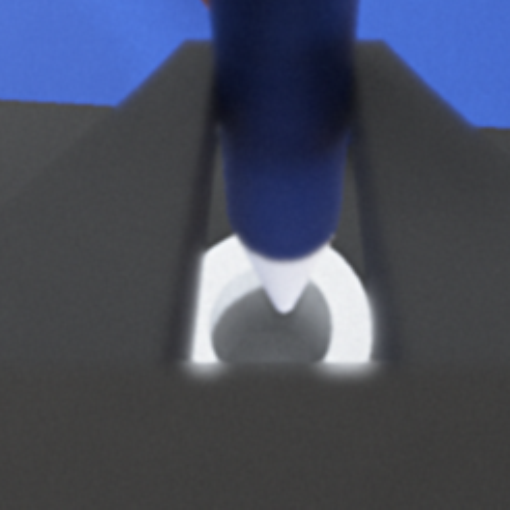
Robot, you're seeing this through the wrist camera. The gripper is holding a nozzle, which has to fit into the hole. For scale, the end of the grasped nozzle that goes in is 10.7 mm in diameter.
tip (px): [284, 302]
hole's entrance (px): [271, 325]
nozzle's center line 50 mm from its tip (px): [284, 51]
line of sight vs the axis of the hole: 20 degrees
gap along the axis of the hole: 0.0094 m
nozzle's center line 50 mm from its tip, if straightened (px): [284, 51]
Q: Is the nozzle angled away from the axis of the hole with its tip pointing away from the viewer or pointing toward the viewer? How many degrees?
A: 0 degrees
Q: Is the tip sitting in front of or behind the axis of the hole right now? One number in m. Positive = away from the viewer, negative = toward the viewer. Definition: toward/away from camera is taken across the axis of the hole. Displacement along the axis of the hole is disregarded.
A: -0.0009
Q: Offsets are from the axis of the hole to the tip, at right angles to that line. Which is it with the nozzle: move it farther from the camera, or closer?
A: Move it farther from the camera, 0.9 mm.
